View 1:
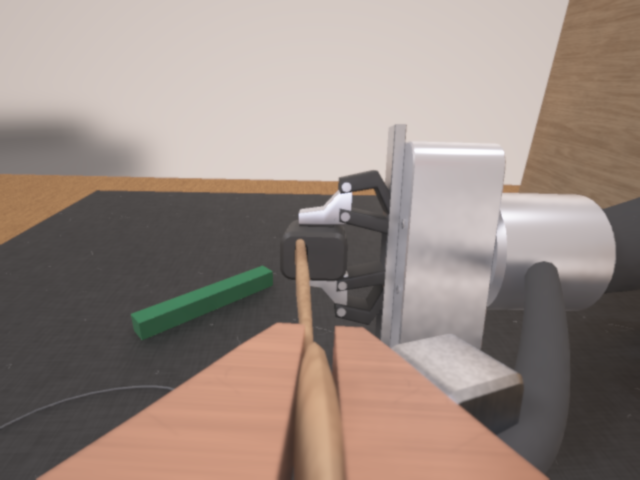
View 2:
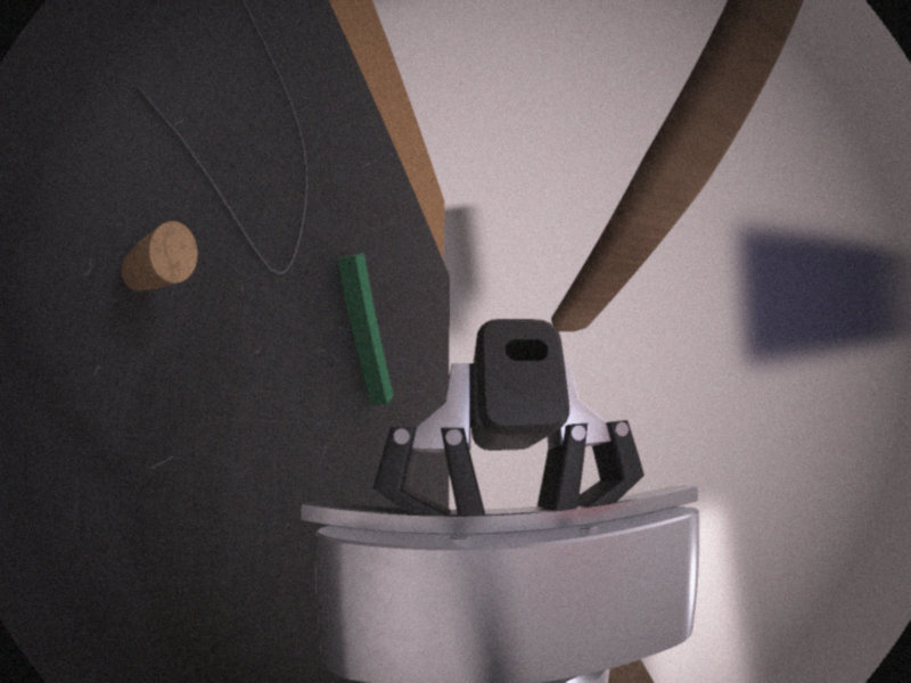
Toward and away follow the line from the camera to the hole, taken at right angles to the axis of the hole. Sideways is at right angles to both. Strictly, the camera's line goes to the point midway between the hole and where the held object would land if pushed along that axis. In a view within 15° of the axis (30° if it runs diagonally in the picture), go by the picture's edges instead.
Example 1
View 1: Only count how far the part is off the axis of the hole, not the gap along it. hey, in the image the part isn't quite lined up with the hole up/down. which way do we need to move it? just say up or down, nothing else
down
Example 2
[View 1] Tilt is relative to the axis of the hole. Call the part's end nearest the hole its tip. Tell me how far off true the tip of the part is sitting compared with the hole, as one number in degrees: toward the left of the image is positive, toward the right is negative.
5°
